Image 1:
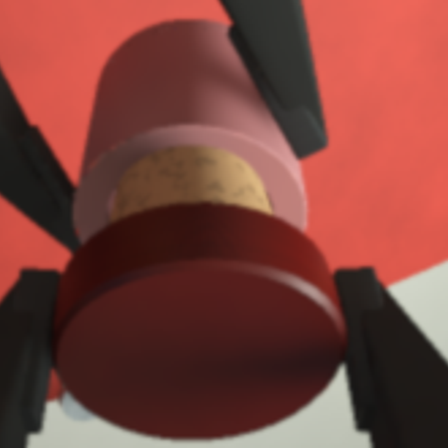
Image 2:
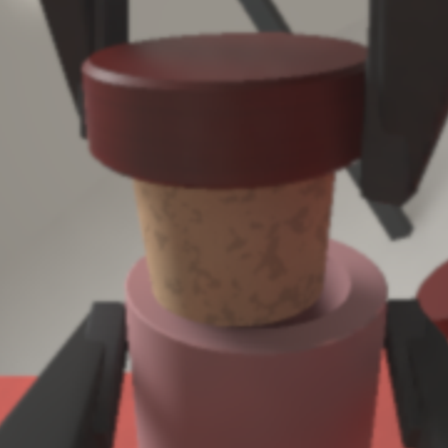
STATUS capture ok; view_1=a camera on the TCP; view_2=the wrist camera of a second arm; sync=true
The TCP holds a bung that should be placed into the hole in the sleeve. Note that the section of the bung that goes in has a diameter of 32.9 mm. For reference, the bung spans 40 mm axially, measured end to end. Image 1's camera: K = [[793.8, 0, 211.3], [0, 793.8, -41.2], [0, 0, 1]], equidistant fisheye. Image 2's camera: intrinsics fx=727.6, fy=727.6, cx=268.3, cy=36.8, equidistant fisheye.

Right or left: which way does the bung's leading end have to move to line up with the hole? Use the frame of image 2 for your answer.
Right
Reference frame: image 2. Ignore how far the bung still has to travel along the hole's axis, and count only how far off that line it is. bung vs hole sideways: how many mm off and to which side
3.2 mm, left
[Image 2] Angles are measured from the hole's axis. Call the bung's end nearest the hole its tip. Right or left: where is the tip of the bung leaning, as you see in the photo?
right
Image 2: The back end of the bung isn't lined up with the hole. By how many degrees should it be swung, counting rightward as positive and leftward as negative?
+2.2°
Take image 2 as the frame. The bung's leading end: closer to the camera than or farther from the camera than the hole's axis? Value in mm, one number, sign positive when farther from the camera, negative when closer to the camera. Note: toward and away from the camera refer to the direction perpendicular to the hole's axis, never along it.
-5.5
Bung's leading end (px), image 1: (189, 205)
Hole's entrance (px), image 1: (190, 221)
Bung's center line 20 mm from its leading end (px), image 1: (194, 278)
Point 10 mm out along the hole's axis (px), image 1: (190, 256)
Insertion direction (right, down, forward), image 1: [-0.02, -0.38, 0.92]
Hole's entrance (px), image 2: (256, 279)
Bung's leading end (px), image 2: (238, 283)
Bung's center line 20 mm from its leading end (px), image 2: (234, 174)
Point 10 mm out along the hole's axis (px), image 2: (257, 229)
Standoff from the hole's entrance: 2.3 mm
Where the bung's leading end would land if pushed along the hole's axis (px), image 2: (238, 294)
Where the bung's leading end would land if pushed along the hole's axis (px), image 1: (190, 197)
